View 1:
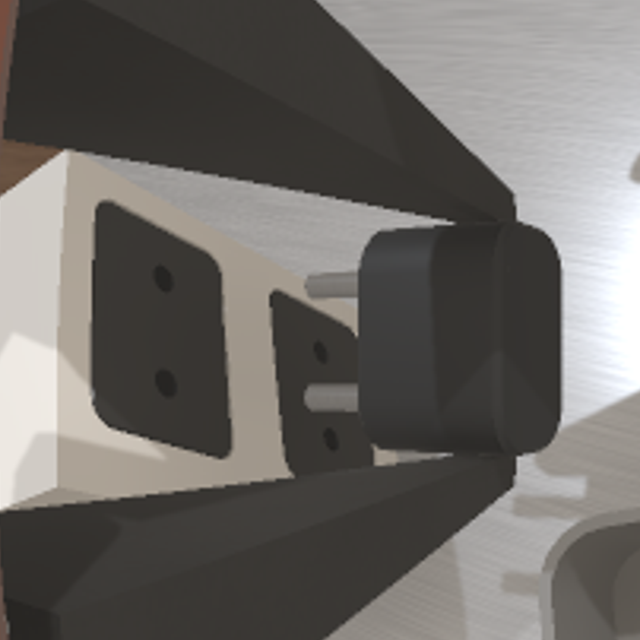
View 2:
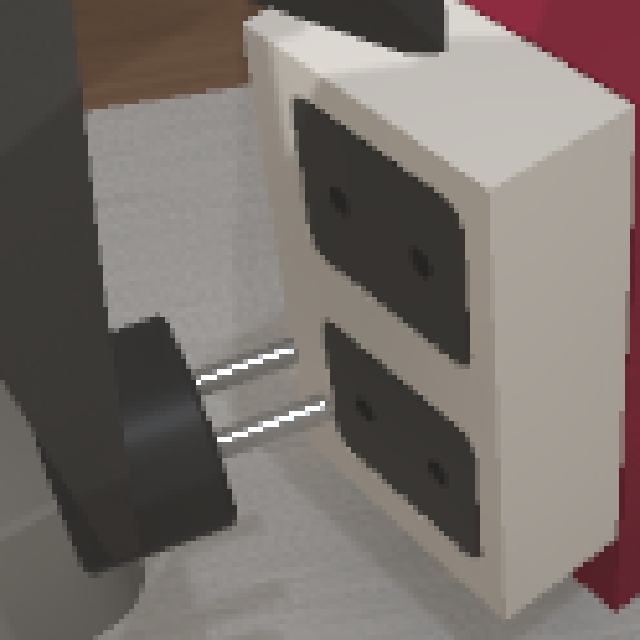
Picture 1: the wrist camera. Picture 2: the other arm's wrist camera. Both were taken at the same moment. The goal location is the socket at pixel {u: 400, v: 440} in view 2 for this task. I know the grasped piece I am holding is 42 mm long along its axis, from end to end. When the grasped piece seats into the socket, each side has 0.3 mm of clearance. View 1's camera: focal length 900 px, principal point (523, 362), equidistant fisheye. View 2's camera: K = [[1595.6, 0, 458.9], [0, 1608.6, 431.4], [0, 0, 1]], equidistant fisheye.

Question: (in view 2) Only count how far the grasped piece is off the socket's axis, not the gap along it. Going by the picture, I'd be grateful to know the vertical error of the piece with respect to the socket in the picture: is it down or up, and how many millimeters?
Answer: Up, 16.0 mm
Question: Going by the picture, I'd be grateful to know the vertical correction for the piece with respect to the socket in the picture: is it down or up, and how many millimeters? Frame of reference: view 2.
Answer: Down, 16.0 mm
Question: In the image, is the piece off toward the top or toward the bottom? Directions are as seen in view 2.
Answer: Top
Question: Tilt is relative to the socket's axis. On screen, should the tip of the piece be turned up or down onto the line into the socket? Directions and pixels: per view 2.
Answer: up
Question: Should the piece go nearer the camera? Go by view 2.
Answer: No
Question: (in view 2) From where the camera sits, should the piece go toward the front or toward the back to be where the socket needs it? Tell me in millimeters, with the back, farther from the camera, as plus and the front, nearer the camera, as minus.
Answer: +18.4 mm
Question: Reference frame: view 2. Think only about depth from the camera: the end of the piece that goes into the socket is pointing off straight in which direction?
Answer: Toward the camera
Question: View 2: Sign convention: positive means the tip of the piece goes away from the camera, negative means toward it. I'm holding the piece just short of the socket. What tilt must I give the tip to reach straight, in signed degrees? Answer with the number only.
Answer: 13
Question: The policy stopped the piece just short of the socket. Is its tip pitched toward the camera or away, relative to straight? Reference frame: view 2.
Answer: Its tip is pitched toward the camera.
